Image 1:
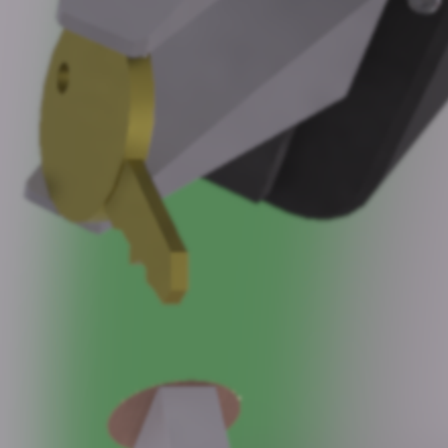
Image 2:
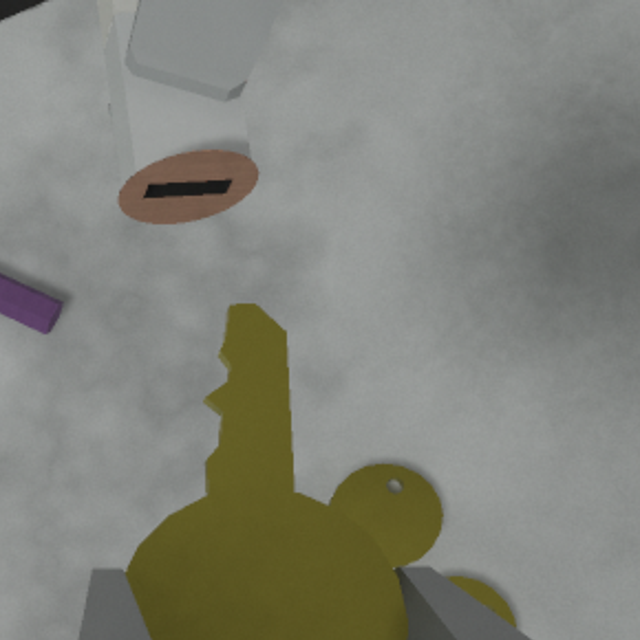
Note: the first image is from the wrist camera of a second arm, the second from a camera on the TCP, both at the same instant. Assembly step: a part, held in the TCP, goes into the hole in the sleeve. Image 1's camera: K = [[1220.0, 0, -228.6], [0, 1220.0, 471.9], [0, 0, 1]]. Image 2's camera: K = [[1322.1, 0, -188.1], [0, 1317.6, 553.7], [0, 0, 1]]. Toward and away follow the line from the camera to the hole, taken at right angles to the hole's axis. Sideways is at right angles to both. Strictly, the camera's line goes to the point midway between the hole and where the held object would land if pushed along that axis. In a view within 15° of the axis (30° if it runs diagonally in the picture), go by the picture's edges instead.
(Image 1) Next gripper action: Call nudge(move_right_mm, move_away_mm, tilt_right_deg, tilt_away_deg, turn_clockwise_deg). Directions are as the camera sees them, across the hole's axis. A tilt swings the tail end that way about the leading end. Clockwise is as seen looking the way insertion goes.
nudge(-2.8, 1.9, 9, 0, 9)
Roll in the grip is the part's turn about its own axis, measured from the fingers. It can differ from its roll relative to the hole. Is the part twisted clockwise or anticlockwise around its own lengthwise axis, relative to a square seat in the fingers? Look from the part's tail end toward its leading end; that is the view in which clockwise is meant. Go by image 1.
anticlockwise
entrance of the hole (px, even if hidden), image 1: (173, 418)
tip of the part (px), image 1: (175, 297)
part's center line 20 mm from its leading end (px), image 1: (119, 176)
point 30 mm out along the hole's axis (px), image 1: (130, 211)
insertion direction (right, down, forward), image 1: [0.00, 0.85, -0.53]
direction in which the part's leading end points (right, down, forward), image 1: [0.15, 0.81, -0.57]
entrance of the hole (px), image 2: (187, 188)
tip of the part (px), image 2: (240, 306)
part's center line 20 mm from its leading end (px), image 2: (250, 510)
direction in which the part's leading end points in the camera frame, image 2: [0.00, -0.99, 0.13]
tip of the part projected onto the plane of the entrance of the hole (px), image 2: (220, 176)
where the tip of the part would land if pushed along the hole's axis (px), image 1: (198, 403)
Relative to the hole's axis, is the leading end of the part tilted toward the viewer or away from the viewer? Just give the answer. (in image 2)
toward
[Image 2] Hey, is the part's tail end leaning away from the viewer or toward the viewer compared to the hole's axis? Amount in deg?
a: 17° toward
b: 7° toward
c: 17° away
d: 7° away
d
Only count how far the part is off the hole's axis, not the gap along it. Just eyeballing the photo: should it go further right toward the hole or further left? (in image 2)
It should go further left.
